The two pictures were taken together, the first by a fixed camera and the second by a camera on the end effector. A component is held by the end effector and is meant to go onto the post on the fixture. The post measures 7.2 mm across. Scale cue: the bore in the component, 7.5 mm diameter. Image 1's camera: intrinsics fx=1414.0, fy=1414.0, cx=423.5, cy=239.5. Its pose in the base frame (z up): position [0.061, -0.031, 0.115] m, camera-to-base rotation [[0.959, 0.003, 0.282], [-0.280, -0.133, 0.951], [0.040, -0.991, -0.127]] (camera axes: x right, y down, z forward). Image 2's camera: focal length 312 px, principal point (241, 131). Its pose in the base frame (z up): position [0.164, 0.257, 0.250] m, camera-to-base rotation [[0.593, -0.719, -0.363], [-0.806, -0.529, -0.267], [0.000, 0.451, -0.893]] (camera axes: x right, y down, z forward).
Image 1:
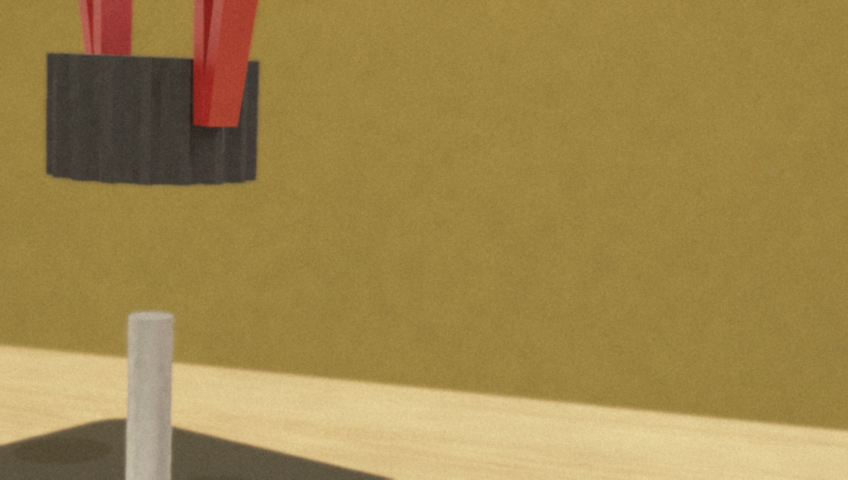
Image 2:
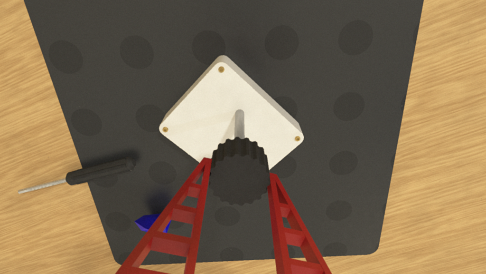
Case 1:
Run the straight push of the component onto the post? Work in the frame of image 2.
Yes. It's lined up and straight, so guide it straight on.
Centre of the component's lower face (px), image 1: (153, 175)
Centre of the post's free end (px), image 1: (150, 315)
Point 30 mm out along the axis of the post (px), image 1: (153, 132)
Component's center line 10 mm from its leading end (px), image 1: (154, 113)
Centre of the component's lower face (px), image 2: (239, 161)
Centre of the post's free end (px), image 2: (239, 142)
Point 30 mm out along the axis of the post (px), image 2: (239, 168)
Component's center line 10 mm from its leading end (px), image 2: (239, 171)
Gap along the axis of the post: 23 mm
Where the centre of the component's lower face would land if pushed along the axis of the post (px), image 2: (239, 142)
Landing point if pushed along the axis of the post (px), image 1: (150, 315)
